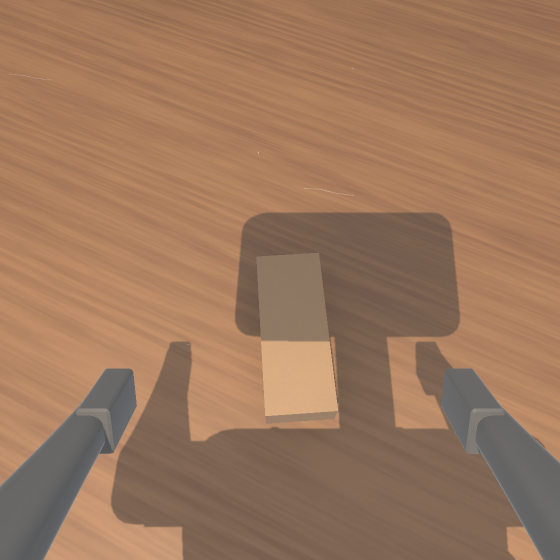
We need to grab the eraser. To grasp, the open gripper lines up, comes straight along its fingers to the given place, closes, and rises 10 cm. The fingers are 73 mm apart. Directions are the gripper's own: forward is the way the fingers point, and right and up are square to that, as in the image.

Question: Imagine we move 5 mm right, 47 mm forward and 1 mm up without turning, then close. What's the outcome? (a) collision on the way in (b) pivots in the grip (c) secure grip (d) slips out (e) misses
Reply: c

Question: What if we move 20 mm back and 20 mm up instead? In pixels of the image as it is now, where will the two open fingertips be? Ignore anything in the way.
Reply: (96, 350) and (485, 350)

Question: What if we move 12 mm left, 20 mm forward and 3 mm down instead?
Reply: (113, 357) and (374, 357)

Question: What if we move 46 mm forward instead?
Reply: (174, 314) and (398, 314)

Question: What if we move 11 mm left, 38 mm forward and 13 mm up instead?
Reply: (130, 284) and (372, 284)
